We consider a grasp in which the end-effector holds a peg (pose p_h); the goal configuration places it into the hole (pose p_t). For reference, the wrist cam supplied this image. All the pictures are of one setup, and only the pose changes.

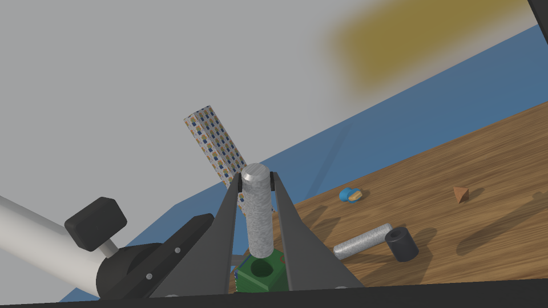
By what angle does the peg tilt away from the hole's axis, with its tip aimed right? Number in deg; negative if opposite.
1

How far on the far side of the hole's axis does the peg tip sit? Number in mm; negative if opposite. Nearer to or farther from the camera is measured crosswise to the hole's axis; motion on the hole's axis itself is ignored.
-6

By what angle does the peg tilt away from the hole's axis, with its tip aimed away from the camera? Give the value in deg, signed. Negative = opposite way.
0

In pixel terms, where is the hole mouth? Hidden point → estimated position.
(262, 267)

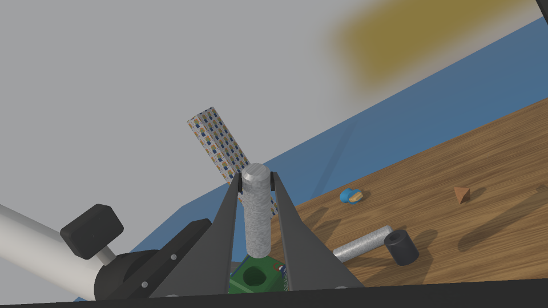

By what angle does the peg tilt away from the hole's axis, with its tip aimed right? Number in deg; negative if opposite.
-2

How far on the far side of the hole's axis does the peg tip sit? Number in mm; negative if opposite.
0

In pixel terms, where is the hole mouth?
(254, 275)

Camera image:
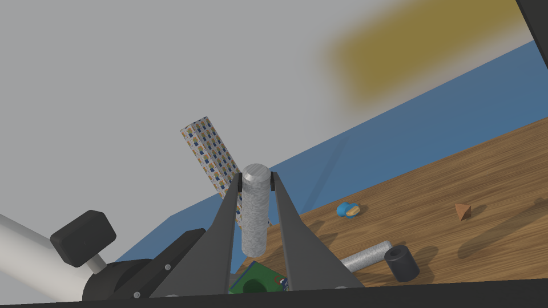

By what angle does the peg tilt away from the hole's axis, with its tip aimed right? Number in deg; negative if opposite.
-3

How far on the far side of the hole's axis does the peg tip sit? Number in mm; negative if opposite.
10

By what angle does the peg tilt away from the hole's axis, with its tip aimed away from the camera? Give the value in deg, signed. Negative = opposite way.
3

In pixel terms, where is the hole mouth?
(255, 288)

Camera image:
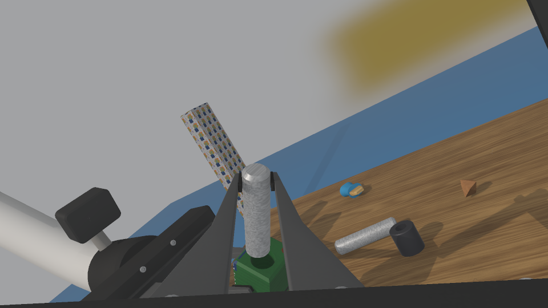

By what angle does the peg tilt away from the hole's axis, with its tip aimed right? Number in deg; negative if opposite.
0

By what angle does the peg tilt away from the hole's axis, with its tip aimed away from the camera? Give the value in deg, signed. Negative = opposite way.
1

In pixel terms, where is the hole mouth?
(262, 258)

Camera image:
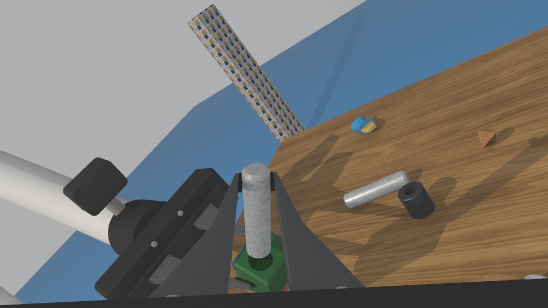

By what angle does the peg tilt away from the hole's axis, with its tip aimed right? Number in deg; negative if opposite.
-10

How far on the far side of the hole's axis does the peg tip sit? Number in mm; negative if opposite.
3

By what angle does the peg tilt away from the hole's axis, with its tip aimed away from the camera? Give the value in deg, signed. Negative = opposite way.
-14

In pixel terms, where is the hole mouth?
(260, 258)
